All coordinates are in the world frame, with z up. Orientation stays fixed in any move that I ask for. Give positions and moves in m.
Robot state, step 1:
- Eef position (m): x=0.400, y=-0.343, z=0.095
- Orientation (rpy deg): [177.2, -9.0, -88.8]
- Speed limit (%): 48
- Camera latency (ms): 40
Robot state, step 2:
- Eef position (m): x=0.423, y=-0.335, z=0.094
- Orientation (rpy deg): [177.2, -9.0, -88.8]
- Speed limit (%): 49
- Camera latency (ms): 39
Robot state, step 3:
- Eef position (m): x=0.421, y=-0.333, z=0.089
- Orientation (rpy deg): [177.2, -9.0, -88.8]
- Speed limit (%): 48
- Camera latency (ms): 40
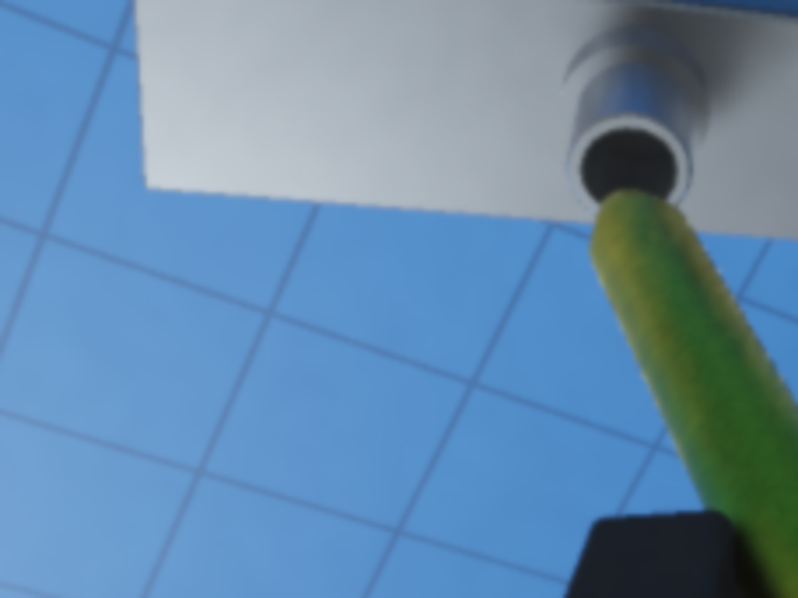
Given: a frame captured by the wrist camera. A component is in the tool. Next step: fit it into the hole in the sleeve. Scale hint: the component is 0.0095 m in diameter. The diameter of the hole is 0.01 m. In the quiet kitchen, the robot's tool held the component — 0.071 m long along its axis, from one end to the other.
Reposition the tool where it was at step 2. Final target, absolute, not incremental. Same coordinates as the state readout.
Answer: x=0.423, y=-0.335, z=0.094
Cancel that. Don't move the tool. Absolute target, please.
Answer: x=0.421, y=-0.333, z=0.089
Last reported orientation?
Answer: [177.2, -9.0, -88.8]
